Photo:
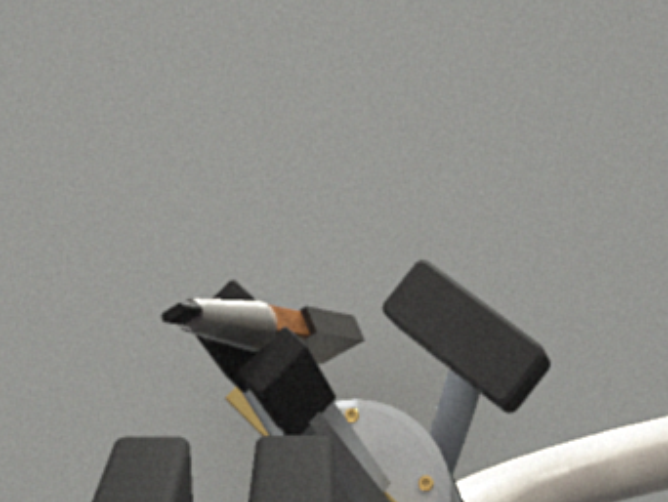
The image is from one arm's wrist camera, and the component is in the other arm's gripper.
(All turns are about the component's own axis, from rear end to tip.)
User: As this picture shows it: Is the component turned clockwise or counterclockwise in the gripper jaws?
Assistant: clockwise
